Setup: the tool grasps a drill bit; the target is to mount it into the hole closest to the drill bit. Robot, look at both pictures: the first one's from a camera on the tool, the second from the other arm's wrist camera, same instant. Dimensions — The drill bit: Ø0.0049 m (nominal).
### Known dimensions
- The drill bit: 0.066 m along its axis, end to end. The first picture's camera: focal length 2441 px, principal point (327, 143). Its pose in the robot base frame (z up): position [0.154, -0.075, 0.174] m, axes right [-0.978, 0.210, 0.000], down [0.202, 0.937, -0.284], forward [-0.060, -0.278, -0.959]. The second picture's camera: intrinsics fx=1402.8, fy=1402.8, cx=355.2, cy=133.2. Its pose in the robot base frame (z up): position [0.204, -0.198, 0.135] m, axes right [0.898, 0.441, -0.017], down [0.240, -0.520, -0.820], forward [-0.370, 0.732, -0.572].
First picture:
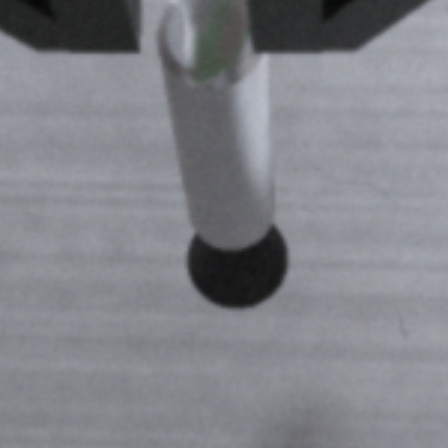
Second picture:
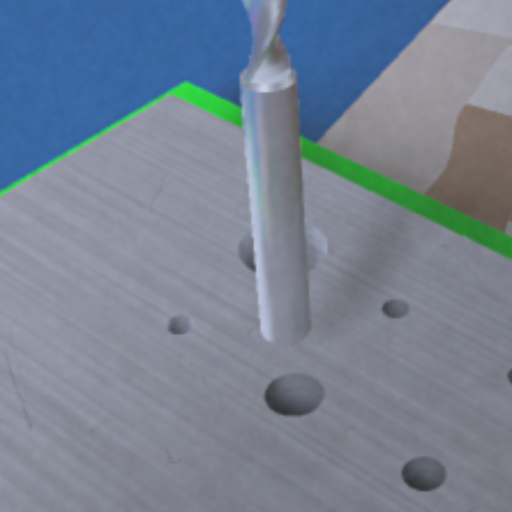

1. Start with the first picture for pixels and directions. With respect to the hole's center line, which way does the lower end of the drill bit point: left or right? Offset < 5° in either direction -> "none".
none

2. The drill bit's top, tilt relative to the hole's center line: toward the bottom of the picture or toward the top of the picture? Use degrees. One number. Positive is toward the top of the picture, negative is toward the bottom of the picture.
0.2

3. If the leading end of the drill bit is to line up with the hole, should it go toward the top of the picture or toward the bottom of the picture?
Down
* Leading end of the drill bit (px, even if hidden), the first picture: (231, 209)
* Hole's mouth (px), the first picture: (237, 259)
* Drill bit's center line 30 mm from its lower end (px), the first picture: (211, 32)
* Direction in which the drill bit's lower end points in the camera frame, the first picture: [-0.01, 0.29, 0.96]
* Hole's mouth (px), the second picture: (294, 394)
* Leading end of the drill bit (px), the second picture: (286, 331)
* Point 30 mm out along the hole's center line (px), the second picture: (280, 154)
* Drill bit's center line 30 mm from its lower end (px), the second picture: (267, 70)
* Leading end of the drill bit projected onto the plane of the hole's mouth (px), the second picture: (290, 398)
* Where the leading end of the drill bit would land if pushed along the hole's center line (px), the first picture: (237, 249)
